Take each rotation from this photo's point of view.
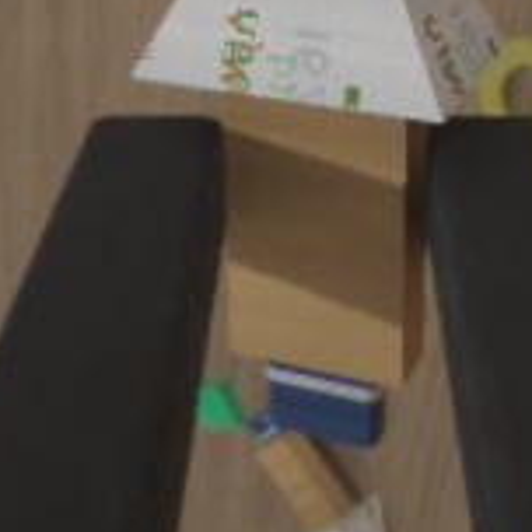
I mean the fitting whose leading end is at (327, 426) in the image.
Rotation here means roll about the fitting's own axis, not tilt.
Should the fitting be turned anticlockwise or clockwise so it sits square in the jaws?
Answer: Anticlockwise
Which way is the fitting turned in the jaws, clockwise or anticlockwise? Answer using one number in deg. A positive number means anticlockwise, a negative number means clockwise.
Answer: -22
